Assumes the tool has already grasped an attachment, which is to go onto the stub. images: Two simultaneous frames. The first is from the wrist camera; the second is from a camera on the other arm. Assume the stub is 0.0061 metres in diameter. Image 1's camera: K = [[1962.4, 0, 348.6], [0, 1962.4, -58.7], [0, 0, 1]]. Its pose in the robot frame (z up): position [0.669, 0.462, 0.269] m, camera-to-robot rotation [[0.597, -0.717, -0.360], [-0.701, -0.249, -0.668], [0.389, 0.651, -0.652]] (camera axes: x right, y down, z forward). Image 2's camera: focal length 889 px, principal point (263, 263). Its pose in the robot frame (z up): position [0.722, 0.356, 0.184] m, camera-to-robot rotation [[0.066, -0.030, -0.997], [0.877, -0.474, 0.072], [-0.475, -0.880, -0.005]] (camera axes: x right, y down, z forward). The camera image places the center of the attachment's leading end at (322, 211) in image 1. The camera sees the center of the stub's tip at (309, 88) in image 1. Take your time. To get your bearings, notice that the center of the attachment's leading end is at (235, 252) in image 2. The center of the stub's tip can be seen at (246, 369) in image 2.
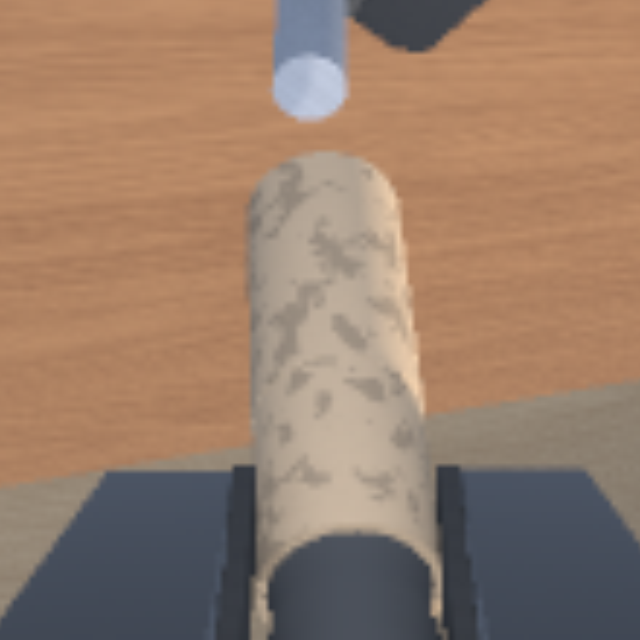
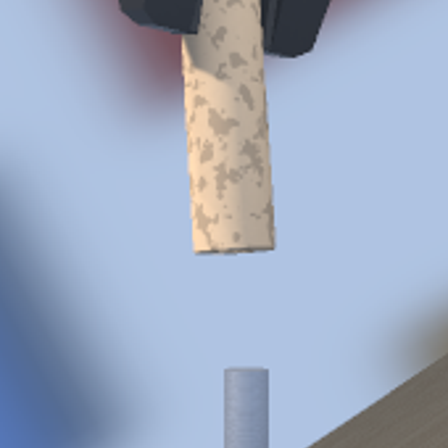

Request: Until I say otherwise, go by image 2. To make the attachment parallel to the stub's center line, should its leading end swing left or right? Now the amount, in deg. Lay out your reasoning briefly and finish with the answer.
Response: Leading end at (235, 252)
30 mm back along its center line: (221, 32)
If it were straight, that would be at (235, 32)
The difference has a component of 13.9 px left
At about 7.33 px/mm, that's 13.9 / 7.33 = 1.9 mm
Its rear end leans asin(1.9 / 30) = 4° that way, so its leading end points right
So: Left, 4°
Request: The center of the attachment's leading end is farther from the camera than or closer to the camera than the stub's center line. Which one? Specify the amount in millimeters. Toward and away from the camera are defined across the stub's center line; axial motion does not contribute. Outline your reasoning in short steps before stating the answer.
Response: Image 2: leading end at (235, 252), stub at (246, 369)
Image 1: leading end at (322, 211), stub at (309, 88)
Let g be the gap along the axis, d the offset away from image 2's camera, and s the offset to the right in image 2
s ≈ -1.5 mm
In image 2 it looks 15.8 mm out along the axis: 1.0 g + 0.09 d = 15.8
In image 1 it looks 9.1 mm out along the axis: 0.52 g + 0.68 d - 0.52 s = 9.1
Solving: g = 15.8 mm, d = 0.2 mm
So: Farther, 0.2 mm
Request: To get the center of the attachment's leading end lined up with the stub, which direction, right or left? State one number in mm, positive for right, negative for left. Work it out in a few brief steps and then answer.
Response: Leading end at (235, 252), stub at (246, 369)
Gap along the axis ≈ 15.8 mm
Pushed straight on, it lands at (234, 369)
Its miss has a component of 11.4 px left
Scale that way ≈ 7.41 px/mm
Offset = 11.4 / 7.41 = 1.5 mm
So: 1.5
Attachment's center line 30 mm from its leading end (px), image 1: (344, 513)
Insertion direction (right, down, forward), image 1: [-0.01, -0.45, 0.89]
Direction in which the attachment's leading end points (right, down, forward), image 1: [-0.06, -0.49, 0.87]
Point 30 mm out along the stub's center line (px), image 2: (246, 148)
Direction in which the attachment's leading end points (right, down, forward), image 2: [0.06, 1.00, -0.03]
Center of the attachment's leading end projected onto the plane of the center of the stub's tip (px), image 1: (323, 98)
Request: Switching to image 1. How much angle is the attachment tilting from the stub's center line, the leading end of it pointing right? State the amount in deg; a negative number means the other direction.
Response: -3
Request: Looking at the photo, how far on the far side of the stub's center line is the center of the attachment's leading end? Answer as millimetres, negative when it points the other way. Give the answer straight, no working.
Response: 1.0
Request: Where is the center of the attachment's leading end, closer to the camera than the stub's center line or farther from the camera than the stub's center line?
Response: Farther
